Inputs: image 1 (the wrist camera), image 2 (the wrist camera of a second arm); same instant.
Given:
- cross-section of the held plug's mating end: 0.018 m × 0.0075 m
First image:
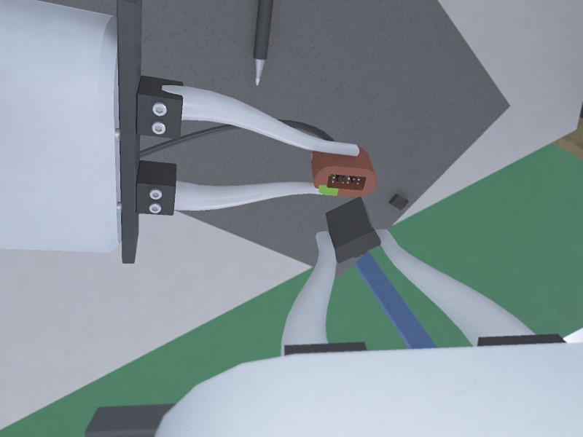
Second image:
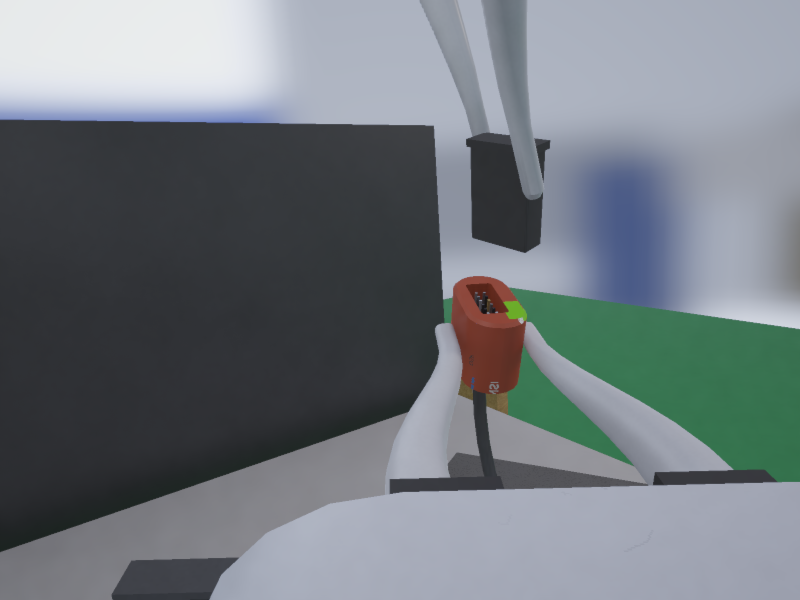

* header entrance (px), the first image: [346, 182]
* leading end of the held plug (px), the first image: [345, 210]
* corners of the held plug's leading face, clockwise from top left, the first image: [324, 212], [360, 195], [367, 207], [332, 224]
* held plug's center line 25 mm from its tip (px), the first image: [355, 243]
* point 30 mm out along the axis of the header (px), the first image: [356, 221]
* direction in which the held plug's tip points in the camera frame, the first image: [-0.03, -0.56, 0.82]
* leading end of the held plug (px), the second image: [505, 241]
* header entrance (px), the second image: [486, 297]
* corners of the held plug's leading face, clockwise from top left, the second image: [470, 238], [487, 229], [541, 244], [525, 253]
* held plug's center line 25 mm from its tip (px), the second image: [506, 149]
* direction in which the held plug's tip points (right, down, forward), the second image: [0.08, 0.87, 0.50]
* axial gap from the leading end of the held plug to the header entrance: 19 mm
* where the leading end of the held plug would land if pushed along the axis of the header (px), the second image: [498, 300]
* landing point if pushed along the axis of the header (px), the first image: [340, 187]
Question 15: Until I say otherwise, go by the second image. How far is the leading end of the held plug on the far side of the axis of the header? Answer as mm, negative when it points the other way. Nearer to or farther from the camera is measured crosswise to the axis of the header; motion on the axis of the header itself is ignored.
-1
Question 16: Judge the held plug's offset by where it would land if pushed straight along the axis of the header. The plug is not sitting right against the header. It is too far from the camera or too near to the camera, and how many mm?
Too near to the camera, by 1 mm.
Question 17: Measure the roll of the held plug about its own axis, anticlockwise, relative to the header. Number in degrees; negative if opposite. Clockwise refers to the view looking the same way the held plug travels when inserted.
36
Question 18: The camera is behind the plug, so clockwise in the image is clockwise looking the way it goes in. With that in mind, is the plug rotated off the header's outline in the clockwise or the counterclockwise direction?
It's rotated off in the counterclockwise direction.
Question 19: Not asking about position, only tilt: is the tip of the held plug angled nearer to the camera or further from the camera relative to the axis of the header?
further
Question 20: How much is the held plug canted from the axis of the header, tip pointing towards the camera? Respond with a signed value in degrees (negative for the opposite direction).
-2
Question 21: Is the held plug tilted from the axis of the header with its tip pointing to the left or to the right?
right
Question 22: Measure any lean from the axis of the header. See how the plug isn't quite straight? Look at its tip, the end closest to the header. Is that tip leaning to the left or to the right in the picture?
Right
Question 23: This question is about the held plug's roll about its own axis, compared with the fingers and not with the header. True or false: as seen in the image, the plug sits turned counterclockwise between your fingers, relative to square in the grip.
True
